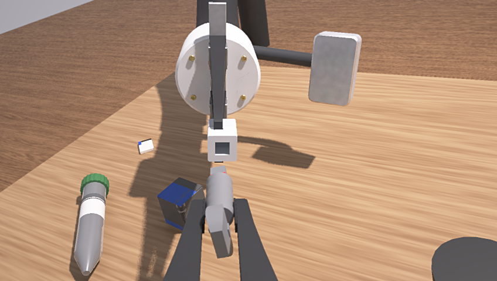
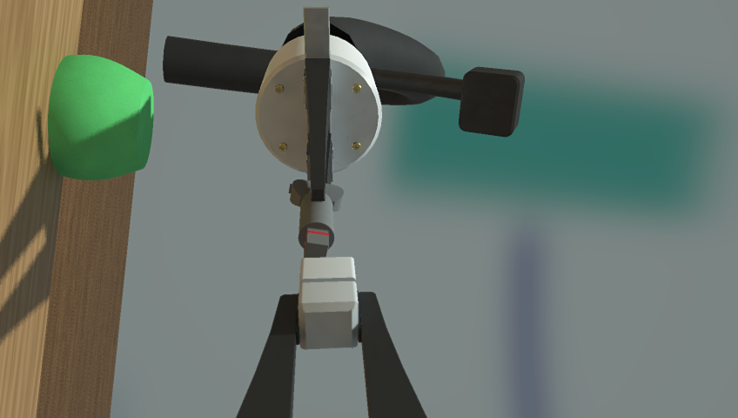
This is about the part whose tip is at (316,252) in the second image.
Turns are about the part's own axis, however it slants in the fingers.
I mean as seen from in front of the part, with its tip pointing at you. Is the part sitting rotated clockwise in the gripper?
Yes
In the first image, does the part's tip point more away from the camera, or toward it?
Away
